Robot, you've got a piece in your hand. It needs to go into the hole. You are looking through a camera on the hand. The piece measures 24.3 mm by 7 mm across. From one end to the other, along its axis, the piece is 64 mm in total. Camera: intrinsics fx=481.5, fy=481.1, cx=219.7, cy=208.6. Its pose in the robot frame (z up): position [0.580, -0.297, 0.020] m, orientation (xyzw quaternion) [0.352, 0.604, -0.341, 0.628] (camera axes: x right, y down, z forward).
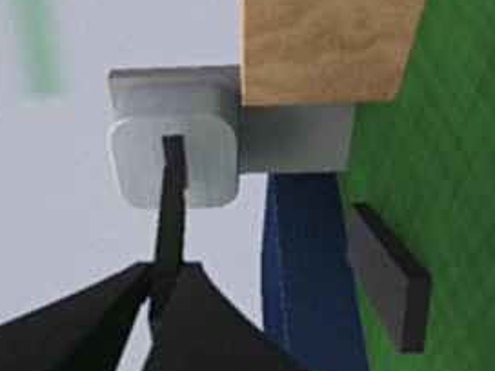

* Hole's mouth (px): [175, 163]
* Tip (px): [175, 190]
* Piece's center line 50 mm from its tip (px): [166, 300]
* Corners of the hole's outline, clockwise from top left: [161, 135], [183, 134], [189, 188], [168, 189]
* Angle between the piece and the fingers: 37 degrees
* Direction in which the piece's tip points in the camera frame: [-0.01, -0.71, 0.70]
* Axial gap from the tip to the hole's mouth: 10.4 mm
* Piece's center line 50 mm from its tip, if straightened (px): [164, 291]
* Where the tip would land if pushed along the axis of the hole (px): [177, 173]
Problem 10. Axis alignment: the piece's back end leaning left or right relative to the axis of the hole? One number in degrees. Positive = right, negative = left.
1
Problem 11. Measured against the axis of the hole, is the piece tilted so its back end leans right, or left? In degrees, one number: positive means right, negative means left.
1
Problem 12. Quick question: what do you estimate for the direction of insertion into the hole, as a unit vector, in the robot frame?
[-0.16, -0.99, 0.00]
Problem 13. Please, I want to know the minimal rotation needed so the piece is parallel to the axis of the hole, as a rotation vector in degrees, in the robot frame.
[0, 0, 5]
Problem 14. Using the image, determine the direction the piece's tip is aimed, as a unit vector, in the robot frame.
[-0.24, -0.97, 0.01]
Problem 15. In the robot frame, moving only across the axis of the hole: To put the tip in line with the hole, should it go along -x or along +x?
-x
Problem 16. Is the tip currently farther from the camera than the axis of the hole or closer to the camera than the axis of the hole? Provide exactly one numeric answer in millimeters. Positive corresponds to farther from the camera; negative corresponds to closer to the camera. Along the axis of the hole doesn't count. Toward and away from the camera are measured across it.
5.0
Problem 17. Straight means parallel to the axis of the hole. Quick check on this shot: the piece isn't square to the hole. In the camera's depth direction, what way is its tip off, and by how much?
Toward the camera, 5°
